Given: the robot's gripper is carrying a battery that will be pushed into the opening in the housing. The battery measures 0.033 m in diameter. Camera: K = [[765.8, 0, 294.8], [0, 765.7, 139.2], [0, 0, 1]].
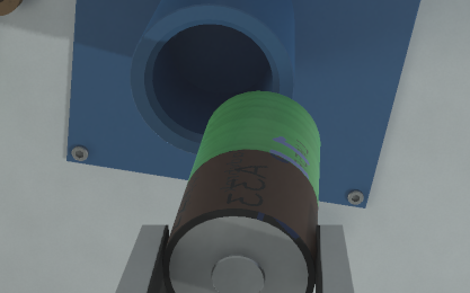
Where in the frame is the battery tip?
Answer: (262, 143)
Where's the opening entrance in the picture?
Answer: (212, 84)
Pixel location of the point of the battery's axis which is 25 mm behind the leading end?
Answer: (254, 188)
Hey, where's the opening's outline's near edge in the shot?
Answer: (220, 27)
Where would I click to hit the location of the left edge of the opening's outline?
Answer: (151, 74)
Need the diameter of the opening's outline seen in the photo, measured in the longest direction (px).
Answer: 122
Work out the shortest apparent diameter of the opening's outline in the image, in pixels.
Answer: 111
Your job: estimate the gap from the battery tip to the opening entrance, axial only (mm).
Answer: 12.6
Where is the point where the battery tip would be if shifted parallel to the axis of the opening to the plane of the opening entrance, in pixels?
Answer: (263, 124)
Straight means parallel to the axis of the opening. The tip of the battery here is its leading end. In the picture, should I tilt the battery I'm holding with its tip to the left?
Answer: Yes
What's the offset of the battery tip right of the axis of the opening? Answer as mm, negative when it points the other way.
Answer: 16.8
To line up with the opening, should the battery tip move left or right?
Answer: Left
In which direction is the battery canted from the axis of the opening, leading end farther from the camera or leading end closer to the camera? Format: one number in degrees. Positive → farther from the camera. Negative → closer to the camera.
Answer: -1
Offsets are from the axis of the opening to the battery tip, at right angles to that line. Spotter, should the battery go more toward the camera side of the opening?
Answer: Yes
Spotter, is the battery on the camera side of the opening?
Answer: No
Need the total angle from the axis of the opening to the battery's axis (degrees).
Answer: 3
